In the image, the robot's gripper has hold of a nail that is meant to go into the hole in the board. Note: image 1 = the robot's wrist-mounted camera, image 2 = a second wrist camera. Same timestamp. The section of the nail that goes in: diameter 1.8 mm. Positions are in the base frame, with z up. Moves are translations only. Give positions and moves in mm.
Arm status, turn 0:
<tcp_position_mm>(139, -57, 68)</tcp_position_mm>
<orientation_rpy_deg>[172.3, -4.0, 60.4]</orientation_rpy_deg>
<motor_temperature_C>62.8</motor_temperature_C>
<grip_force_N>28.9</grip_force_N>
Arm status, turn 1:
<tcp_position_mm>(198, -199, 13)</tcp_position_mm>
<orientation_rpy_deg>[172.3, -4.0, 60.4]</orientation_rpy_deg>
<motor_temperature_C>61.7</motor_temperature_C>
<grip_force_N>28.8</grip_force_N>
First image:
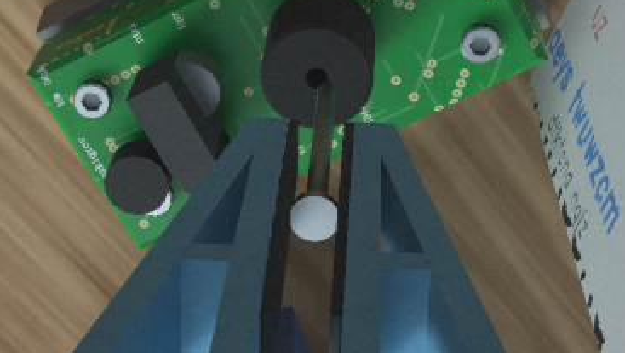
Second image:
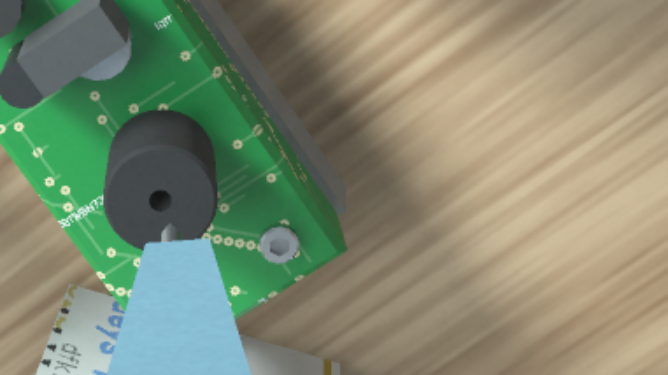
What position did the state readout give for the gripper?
(198, -199, 13)
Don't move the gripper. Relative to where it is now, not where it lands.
(0, 0, 0)
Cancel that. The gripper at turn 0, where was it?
(139, -57, 68)
